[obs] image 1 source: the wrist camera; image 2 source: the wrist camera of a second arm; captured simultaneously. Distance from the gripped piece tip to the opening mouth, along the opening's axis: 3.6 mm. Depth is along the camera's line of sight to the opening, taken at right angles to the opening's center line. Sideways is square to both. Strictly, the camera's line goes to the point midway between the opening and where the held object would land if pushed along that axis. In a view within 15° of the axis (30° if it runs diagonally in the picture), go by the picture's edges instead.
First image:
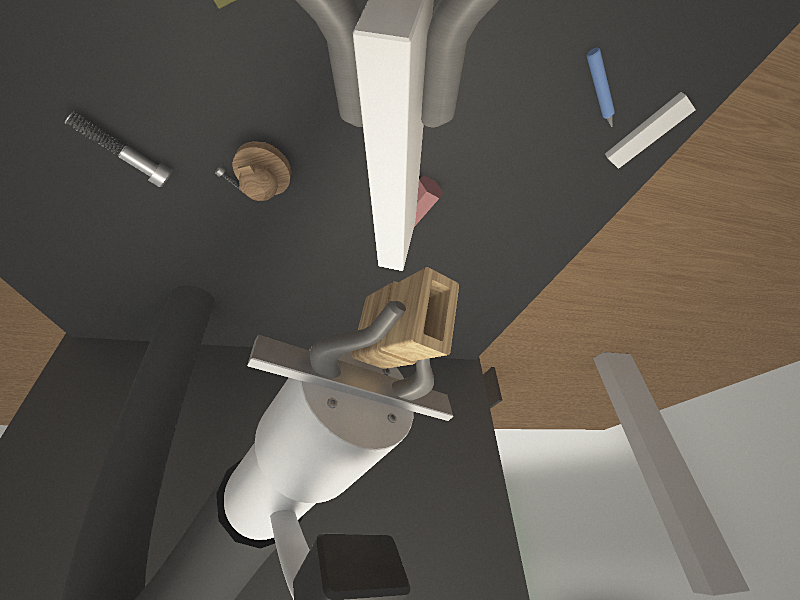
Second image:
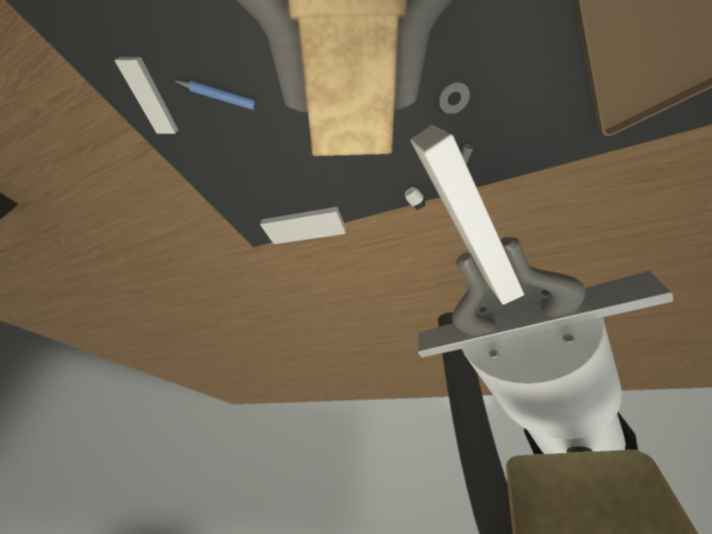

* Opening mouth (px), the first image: (437, 310)
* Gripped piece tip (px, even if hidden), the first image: (397, 242)
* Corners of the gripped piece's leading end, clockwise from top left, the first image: (393, 217), (414, 221), (402, 270), (379, 265)
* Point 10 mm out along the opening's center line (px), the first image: (453, 304)
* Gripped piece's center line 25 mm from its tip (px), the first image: (397, 201)
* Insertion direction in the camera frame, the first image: [-0.54, 0.25, 0.80]
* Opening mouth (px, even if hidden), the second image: (351, 139)
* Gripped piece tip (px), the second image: (428, 137)
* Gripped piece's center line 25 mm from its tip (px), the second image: (456, 193)
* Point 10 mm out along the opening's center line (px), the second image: (352, 173)
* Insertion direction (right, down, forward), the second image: [-0.02, -0.82, -0.57]
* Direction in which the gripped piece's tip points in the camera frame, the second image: [-0.56, -0.68, -0.47]
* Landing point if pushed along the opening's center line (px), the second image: (430, 126)
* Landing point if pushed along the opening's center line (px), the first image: (392, 246)
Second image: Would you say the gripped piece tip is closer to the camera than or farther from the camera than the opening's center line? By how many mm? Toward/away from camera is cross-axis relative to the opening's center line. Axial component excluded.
21.9 mm farther
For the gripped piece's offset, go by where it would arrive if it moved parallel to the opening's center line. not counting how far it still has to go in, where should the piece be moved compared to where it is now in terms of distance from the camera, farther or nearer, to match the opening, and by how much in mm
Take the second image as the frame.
nearer, 21.9 mm
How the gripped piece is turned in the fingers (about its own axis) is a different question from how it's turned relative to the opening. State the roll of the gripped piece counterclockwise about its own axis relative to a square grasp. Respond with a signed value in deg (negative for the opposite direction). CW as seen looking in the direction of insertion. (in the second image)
-13
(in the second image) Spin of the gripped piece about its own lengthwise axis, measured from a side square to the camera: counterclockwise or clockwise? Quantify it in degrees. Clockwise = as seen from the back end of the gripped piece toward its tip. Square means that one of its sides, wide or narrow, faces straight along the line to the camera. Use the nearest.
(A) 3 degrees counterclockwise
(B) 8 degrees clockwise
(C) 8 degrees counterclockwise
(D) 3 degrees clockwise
B
